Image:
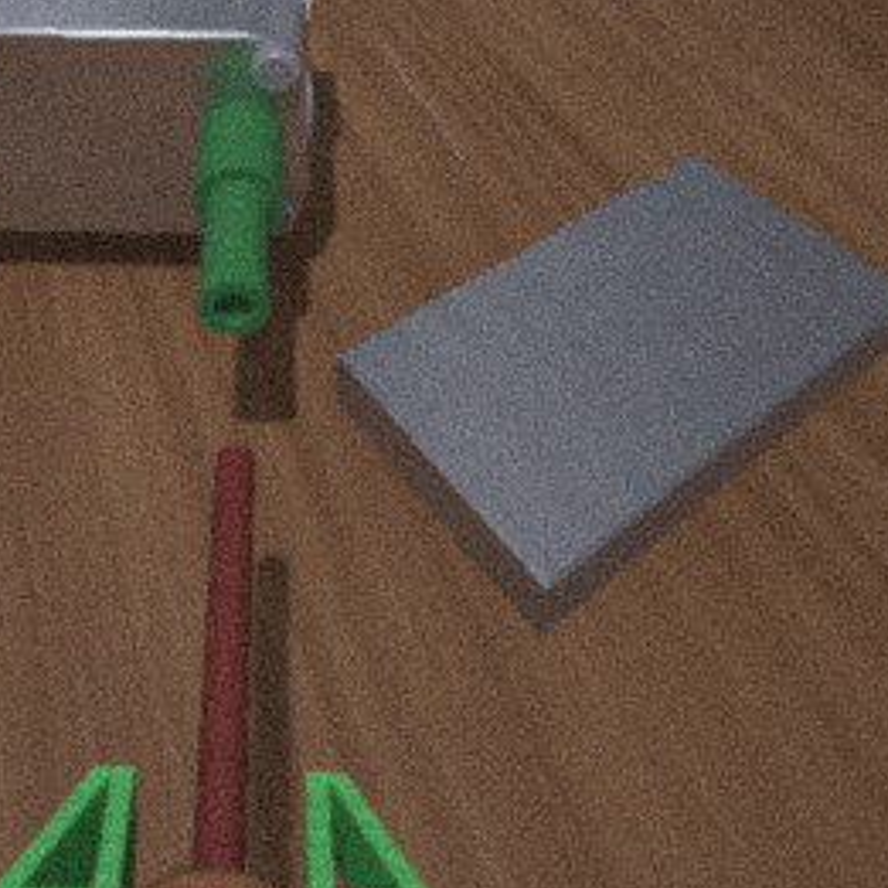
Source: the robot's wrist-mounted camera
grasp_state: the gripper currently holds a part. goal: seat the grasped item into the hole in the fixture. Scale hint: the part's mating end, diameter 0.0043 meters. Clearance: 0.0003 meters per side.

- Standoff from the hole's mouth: 20.1 mm
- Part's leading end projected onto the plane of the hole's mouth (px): (241, 309)
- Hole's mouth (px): (233, 309)
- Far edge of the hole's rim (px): (232, 324)
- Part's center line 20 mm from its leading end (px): (227, 647)
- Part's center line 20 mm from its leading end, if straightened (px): (227, 647)
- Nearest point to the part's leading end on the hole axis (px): (225, 453)
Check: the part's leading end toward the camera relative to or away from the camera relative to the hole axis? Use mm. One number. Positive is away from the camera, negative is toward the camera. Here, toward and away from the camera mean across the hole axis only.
-0.1
